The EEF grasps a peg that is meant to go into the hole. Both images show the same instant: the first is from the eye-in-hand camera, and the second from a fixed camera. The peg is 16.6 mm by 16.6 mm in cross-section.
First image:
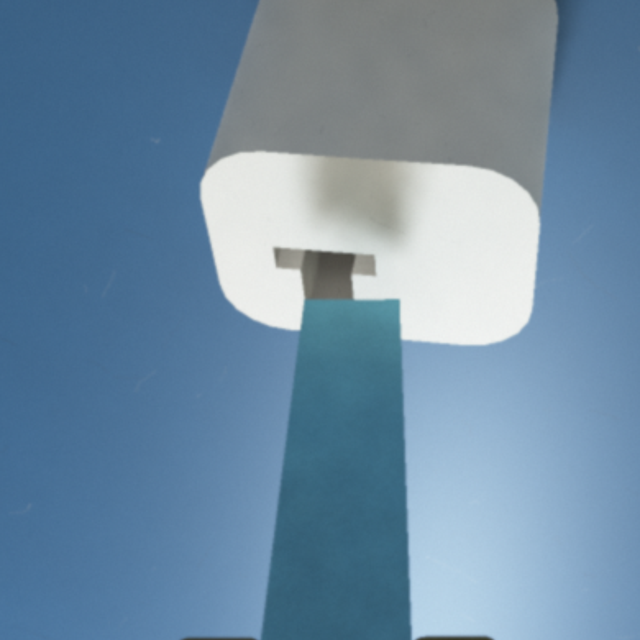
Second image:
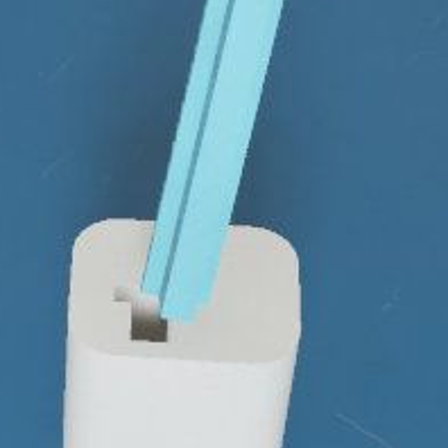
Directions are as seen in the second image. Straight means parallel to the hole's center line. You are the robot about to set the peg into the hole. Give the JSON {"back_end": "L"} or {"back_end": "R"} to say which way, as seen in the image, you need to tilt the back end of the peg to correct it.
{"back_end": "L"}

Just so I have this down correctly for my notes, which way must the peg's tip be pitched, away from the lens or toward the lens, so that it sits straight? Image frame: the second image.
Away

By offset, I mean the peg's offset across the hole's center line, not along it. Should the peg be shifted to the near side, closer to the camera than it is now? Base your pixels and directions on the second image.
No

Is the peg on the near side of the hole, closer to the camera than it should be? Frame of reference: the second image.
Yes

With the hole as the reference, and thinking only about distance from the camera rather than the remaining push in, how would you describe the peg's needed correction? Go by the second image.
Further from the camera

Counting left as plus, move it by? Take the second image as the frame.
6 mm

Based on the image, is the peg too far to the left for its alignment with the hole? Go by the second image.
No
